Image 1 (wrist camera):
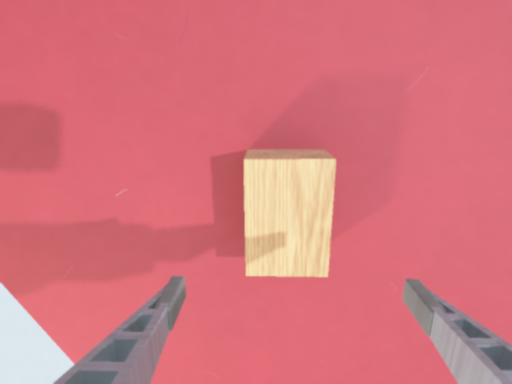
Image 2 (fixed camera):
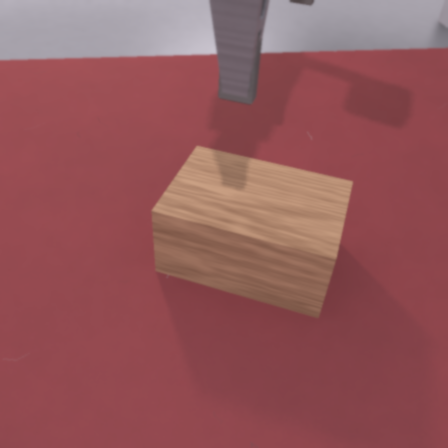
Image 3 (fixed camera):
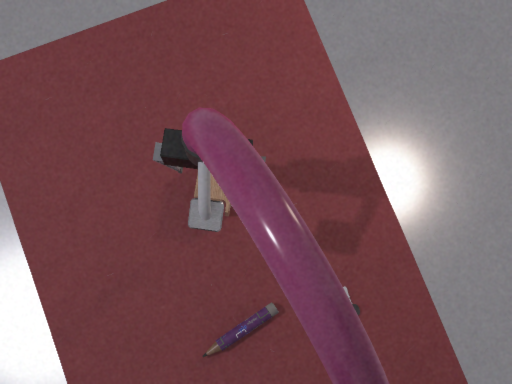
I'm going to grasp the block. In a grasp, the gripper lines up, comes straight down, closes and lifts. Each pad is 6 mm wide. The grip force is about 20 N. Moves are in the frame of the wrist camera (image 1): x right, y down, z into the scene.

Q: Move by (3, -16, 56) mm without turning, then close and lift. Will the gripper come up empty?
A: Yes
